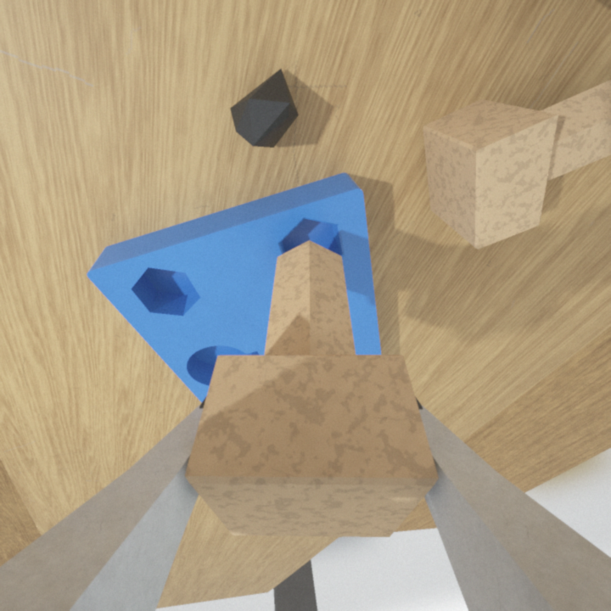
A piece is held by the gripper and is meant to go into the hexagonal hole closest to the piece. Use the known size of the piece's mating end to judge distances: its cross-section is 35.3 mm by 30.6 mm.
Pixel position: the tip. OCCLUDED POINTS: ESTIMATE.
(309, 270)
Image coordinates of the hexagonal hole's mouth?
(312, 249)
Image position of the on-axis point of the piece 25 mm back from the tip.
(309, 304)
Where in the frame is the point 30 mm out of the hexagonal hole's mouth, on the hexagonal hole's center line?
(323, 281)
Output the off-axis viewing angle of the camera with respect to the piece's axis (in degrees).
36
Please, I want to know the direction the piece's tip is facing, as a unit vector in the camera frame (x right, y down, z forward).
[0.01, -0.69, 0.73]
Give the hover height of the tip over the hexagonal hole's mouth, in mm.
18.3
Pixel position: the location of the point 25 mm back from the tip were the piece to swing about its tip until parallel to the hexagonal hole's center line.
(319, 301)
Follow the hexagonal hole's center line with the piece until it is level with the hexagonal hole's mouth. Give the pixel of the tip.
(303, 252)
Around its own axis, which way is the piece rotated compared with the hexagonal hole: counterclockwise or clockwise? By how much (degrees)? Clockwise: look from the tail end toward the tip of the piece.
13° clockwise
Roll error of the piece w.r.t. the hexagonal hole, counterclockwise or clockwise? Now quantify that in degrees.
13° clockwise
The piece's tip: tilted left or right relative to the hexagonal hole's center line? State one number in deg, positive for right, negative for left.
10
